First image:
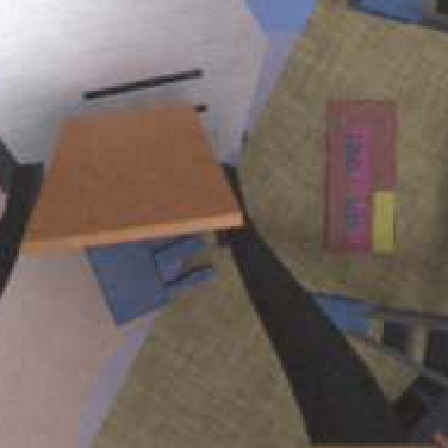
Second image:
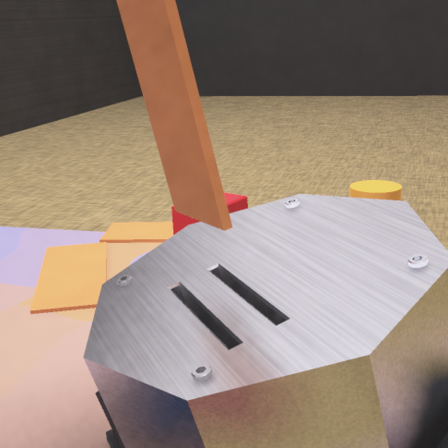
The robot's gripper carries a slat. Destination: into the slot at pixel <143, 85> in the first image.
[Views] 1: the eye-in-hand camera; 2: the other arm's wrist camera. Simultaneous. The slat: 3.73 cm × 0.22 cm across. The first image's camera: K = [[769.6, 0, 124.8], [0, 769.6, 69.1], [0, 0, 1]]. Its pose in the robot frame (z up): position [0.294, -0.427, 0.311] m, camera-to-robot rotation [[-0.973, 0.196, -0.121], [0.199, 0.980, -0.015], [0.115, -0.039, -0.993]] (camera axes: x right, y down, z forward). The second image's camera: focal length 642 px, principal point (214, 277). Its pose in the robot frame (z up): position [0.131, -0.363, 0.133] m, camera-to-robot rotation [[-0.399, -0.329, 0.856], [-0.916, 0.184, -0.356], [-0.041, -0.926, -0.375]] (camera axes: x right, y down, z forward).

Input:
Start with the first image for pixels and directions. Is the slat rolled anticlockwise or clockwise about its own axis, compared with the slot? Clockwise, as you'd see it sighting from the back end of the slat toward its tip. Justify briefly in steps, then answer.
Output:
Across its tip, its midline runs from (66, 122) to (192, 105)
Matched to the slot, that would run from (66, 124) to (192, 103)
So it's rolled about 2° clockwise
Final answer: clockwise
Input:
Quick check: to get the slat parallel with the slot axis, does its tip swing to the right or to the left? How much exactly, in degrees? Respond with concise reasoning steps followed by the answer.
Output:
Tip at (129, 114)
50 mm back along its center line: (130, 159)
If it were straight, that would be at (165, 173)
The difference has a component of 34.9 px to the left
At about 4.3 px/mm, that's 34.9 / 4.3 = 8.1 mm
Its back end leans asin(8.1 / 50) = 9° that way, so its tip points to the right
Final answer: left, 9 degrees
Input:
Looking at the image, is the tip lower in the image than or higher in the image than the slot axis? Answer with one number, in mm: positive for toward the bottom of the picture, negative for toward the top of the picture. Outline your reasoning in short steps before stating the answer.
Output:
Tip at (129, 114), slot at (143, 85)
Gap along the axis ≈ 18.5 mm
Pushed straight in, it lands at (119, 98)
Its miss has a component of 11.4 px toward the bottom of the picture
Scale that way ≈ 3.07 px/mm
Offset = 11.4 / 3.07 = 3.7 mm
Final answer: 3.7
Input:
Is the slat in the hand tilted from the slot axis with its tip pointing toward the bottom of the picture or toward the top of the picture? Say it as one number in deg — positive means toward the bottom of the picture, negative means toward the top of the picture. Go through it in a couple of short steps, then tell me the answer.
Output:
Tip at (129, 114)
50 mm back along its center line: (130, 159)
If it were straight, that would be at (165, 173)
The difference has a component of 14.2 px toward the top of the picture
At about 4.15 px/mm, that's 14.2 / 4.15 = 3.4 mm
Its back end leans asin(3.4 / 50) = 4° that way, so its tip points toward the bottom of the picture
Final answer: 4
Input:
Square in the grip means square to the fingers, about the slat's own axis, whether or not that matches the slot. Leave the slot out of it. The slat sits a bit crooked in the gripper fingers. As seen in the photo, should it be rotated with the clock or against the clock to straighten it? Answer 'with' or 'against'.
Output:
with
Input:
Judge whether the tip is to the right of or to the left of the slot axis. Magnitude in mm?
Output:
left, 7.7 mm
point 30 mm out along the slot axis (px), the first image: (163, 111)
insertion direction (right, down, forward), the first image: [-0.16, -0.22, 0.96]
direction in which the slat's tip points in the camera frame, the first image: [0.00, -0.15, 0.99]
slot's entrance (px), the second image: (244, 291)
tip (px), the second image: (200, 218)
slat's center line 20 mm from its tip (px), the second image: (178, 136)
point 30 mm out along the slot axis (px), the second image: (209, 177)
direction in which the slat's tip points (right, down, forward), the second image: [0.25, 0.92, 0.30]
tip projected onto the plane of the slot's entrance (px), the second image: (221, 283)
